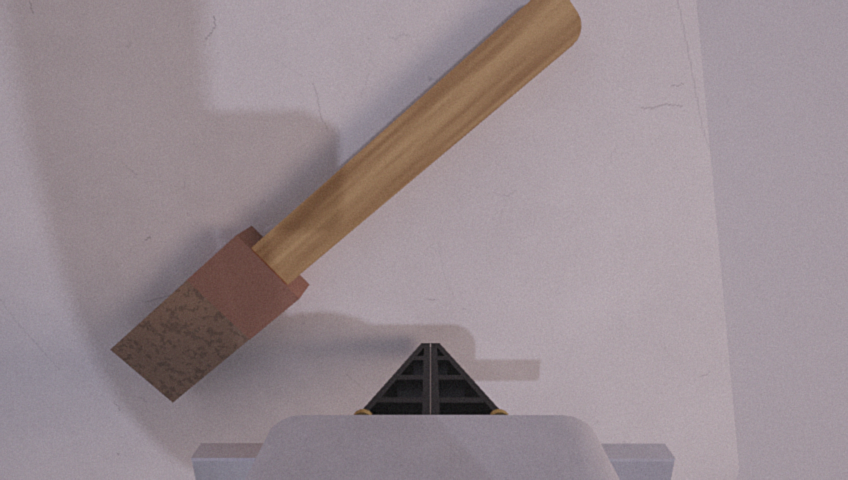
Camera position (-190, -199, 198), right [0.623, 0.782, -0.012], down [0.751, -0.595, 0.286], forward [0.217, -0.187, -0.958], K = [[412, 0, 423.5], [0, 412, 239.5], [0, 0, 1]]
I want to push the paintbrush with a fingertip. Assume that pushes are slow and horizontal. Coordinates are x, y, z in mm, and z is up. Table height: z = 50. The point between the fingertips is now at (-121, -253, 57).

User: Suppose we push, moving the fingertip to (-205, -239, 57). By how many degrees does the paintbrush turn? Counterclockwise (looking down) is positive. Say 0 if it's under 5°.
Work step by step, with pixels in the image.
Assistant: The push goes from (430, 353) to (310, 158).
In the image, it goes mostly up.
The center of mass is at (305, 235).
The push's line passes right of the center of mass.
Pushing up, right of the center of mass, turns it counterclockwise.
Answer: 20

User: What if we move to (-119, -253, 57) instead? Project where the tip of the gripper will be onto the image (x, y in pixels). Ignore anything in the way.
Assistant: (433, 356)

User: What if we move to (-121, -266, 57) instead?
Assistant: (406, 370)

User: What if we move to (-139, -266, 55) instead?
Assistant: (375, 337)
